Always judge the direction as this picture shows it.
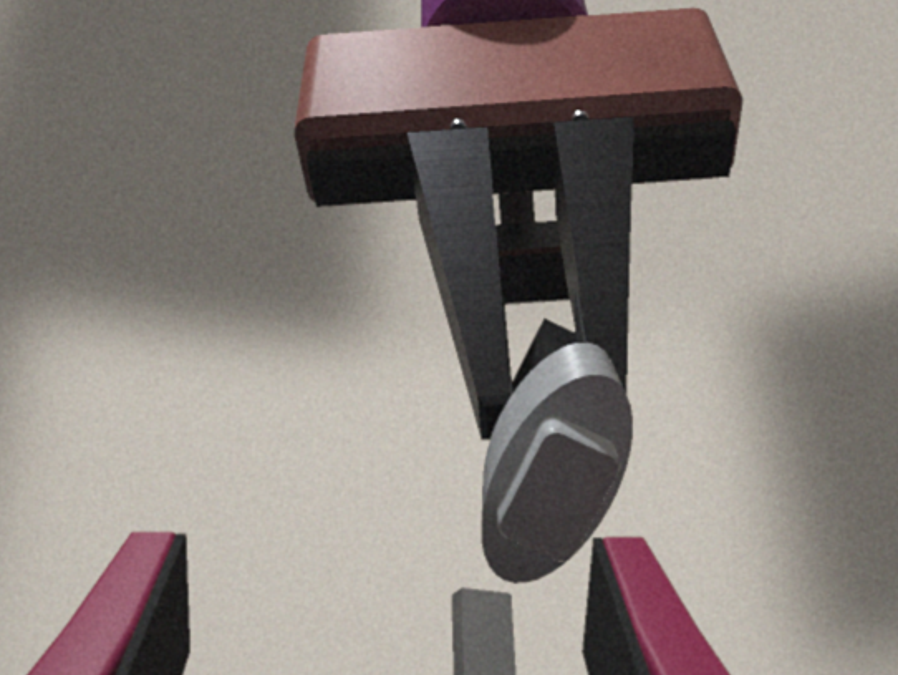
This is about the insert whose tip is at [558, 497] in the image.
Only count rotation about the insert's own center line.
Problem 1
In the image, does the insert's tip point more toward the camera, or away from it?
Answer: toward
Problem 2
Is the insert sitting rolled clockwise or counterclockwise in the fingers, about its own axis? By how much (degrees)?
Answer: 30° clockwise
